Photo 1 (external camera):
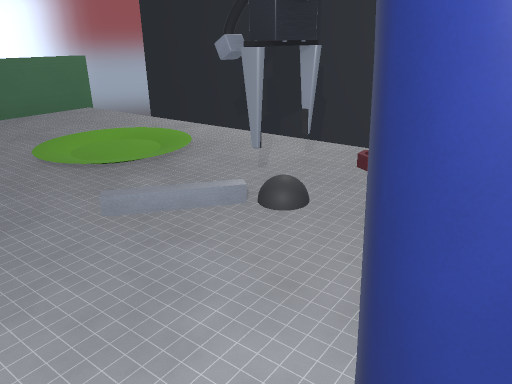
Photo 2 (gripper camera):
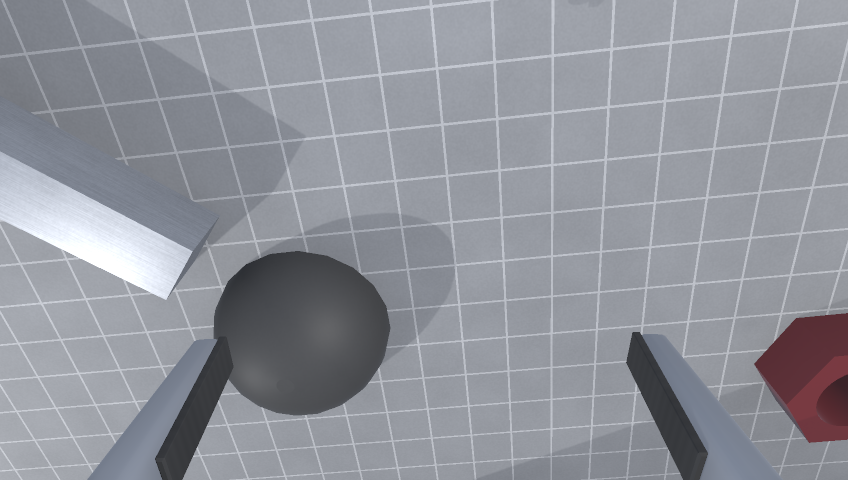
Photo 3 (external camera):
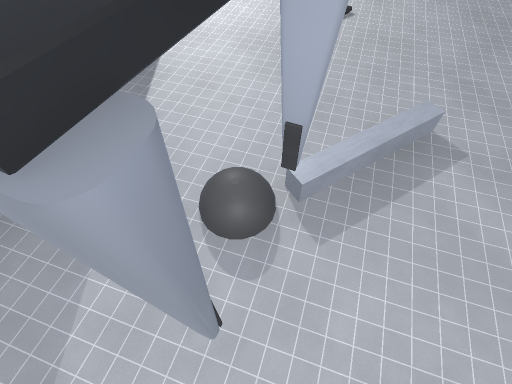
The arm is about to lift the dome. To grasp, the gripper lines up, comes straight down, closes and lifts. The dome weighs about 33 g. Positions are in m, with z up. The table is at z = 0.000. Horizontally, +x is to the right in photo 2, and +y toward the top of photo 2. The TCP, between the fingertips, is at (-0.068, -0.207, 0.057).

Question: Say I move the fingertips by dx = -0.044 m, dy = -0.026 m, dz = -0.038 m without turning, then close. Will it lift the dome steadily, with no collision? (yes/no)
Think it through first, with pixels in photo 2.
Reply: Open fingertips: (141, 336) and (429, 333)
Their height above the table: 0.019 m
Way in: clear.
The fingers overlap it by 0.010 m from their tips.
They meet a corner or a slope.
That's too steep for friction to hold.
Answer: no
